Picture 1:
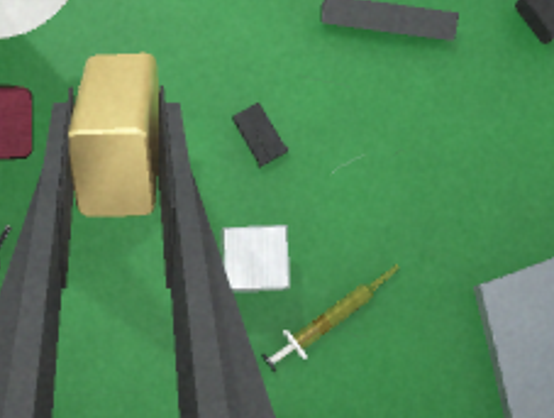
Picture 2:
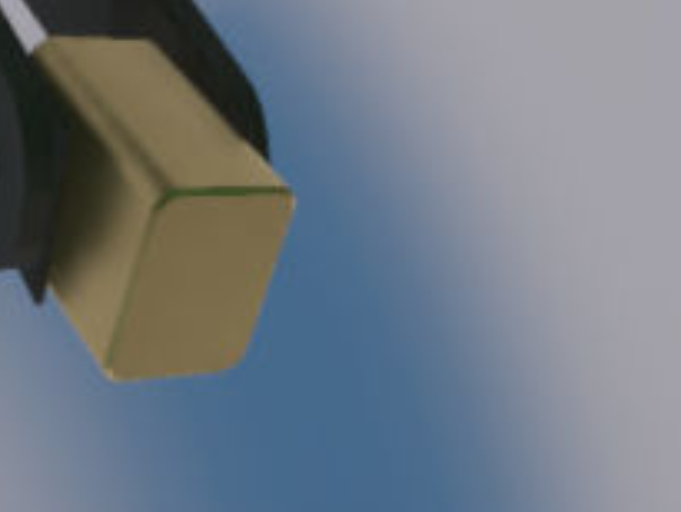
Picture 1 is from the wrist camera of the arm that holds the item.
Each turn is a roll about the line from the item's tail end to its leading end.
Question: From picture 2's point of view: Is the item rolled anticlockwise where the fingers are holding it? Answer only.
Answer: No
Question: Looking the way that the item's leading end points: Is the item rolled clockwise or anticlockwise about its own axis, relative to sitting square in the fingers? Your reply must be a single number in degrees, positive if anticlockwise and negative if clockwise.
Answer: +6
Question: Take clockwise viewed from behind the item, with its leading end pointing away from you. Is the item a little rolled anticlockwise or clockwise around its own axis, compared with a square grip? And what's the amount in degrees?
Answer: Anticlockwise, 6 deg
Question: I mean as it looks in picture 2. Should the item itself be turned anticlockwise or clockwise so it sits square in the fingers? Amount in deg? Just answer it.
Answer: Anticlockwise, 6 deg
